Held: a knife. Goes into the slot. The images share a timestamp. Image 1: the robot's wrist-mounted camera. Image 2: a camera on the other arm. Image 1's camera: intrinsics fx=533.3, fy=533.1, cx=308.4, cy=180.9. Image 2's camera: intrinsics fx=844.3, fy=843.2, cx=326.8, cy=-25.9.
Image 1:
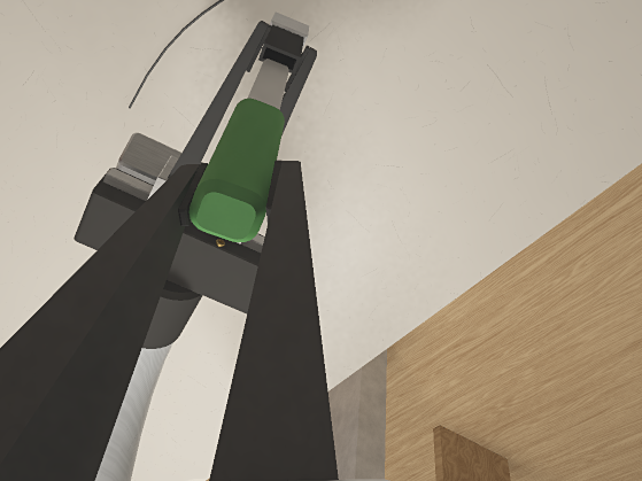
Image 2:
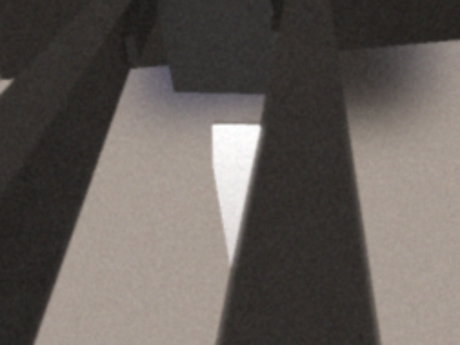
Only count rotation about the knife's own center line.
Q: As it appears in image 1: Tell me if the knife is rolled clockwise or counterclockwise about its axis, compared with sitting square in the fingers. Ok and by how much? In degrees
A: Clockwise, 25 deg
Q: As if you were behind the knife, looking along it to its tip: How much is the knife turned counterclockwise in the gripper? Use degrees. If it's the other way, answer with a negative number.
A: -25
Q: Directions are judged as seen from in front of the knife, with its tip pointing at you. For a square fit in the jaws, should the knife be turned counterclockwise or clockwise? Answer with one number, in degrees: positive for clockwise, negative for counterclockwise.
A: 25
